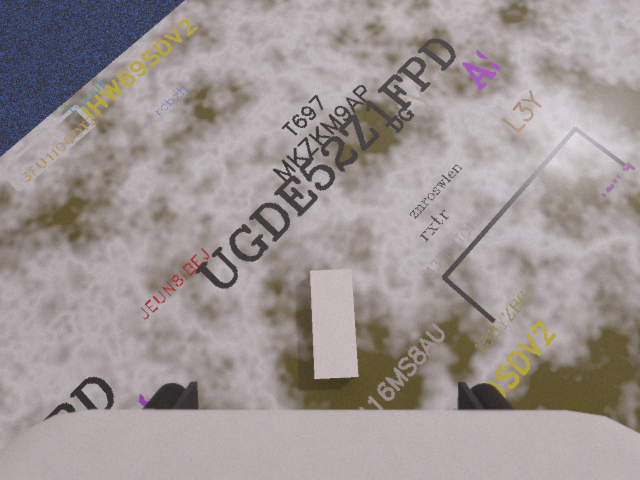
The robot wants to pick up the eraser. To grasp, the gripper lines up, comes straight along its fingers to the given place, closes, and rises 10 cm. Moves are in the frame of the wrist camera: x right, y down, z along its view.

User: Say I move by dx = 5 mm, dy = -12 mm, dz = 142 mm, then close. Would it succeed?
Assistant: Yes.

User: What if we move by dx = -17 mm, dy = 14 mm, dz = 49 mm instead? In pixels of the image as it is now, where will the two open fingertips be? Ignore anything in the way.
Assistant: (189, 395) and (365, 396)

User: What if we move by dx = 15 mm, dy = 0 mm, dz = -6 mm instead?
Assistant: (257, 420) and (532, 420)

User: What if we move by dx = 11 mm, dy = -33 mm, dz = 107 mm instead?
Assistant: (281, 257) and (410, 256)

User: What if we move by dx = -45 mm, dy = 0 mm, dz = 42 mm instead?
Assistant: (100, 361) and (284, 361)
